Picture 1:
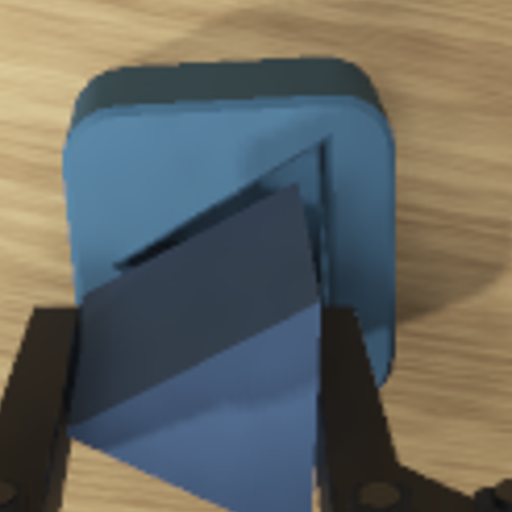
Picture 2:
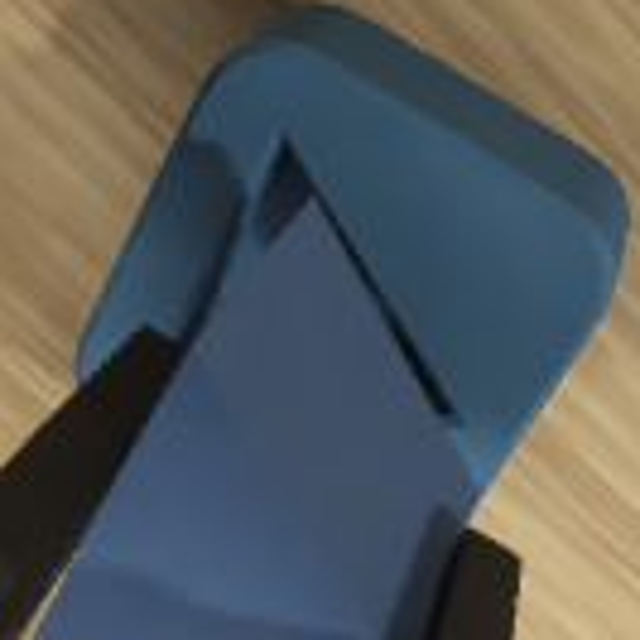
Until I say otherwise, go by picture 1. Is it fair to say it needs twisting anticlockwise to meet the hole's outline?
Yes
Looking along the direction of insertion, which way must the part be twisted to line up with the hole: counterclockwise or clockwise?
counterclockwise
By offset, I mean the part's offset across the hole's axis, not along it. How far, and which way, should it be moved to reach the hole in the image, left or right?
6.1 mm right
